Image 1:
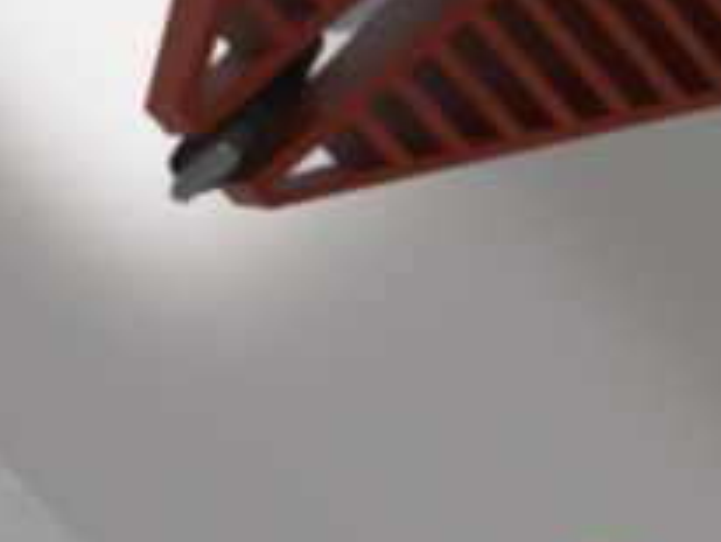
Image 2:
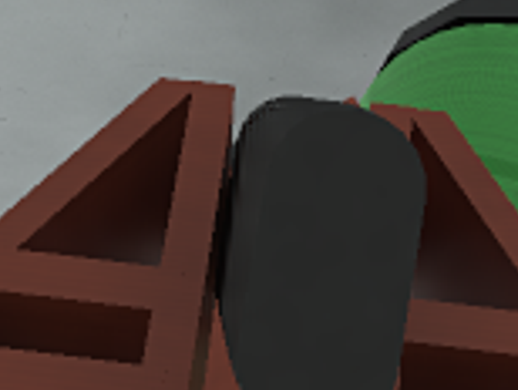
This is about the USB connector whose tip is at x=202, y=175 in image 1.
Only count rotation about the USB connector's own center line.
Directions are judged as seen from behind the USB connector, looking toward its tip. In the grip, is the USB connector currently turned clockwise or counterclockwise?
Clockwise
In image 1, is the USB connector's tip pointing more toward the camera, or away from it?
Toward
